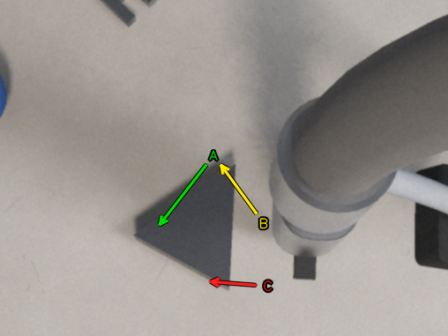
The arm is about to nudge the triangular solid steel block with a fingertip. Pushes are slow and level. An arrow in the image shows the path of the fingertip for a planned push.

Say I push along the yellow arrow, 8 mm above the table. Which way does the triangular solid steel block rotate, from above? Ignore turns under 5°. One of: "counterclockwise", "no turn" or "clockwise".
counterclockwise
